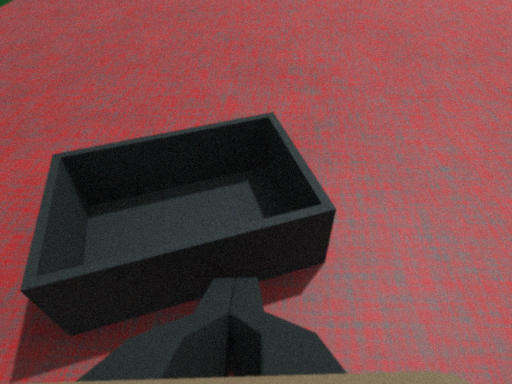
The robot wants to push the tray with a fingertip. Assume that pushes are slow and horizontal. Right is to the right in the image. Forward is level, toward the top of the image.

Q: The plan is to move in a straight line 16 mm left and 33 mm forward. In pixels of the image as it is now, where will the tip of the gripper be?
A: (203, 232)

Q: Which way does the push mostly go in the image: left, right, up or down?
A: up

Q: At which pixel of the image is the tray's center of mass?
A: (188, 214)

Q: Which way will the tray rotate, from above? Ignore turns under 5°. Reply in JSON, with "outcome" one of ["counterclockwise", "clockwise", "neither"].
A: {"outcome": "neither"}

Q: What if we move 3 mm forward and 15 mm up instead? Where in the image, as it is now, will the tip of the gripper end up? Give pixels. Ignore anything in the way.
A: (233, 274)

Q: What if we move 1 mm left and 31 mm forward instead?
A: (236, 235)
